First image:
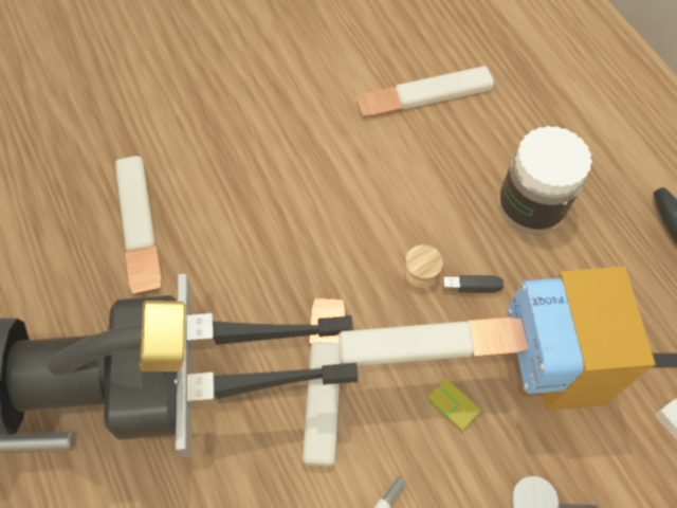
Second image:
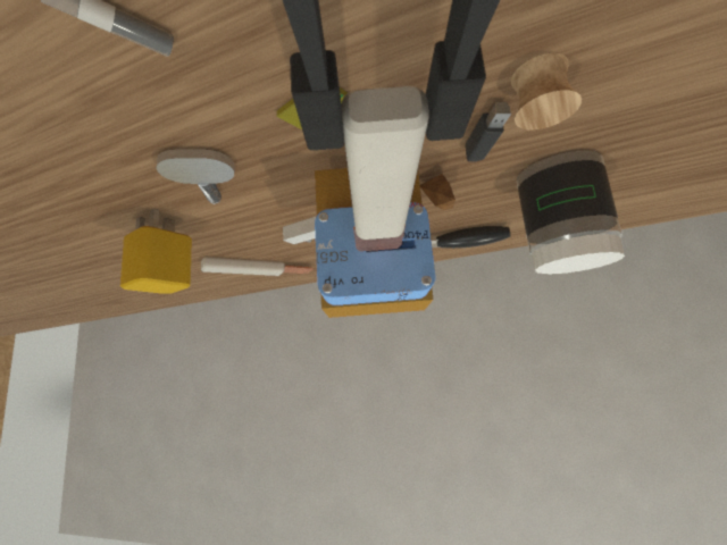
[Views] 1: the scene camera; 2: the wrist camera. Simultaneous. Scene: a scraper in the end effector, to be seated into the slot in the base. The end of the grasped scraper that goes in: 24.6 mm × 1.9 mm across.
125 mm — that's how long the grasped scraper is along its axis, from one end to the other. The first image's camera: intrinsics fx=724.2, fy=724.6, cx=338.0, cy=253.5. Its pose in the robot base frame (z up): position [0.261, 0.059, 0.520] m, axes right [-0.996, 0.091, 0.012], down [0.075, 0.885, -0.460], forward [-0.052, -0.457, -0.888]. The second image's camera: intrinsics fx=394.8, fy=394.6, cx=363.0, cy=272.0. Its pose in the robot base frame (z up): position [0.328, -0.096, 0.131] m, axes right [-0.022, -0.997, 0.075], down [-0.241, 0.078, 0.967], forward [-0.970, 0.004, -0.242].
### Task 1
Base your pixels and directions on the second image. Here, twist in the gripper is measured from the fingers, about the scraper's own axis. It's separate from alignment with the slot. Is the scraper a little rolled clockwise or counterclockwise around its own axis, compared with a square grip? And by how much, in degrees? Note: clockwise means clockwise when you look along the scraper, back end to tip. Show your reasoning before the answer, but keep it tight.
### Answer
Across its tip, its midline runs from (359, 250) to (397, 247)
Square in the fingers, that would run from (359, 250) to (397, 247)
So it's rolled about 0°
=> 0 deg

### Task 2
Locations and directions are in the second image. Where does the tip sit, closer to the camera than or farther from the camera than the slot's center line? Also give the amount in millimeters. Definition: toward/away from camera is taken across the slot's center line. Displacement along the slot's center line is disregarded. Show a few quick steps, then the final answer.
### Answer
The second image: tip at (378, 249), slot at (390, 245)
The first image: tip at (524, 334), slot at (522, 325)
Let g be the gap along the axis, d the offset away from the second image's camera, and s the offset to the right in the second image
s ≈ -6.8 mm
In the second image it looks -3.1 mm out along the axis: 0.31 g + 0.95 d + 0.05 s = -3.1
In the first image it looks -1.0 mm out along the axis: 0.96 g + 0.28 d + 0.05 s = -1.0
Solving: g = 0.2 mm, d = -3.0 mm
=> Closer, 3.0 mm

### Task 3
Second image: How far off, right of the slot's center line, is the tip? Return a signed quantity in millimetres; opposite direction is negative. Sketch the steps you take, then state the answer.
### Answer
Tip at (378, 249), slot at (390, 245)
Gap along the axis ≈ 0.2 mm
Pushed straight in, it lands at (378, 249)
Its miss has a component of 12.1 px left
Scale that way ≈ 1.78 px/mm
Offset = 12.1 / 1.78 = 6.8 mm
=> -6.8
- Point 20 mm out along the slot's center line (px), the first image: (493, 327)
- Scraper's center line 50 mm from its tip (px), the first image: (451, 340)
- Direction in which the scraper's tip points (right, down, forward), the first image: [1.00, -0.08, 0.05]
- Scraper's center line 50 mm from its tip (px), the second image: (379, 215)
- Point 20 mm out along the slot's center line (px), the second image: (392, 233)
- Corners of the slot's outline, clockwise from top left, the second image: (365, 243), (414, 239), (415, 247), (366, 251)
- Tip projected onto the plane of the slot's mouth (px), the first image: (524, 334)

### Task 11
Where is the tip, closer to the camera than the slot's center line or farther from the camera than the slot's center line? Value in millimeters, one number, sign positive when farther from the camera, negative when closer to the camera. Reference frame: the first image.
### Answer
-4.1
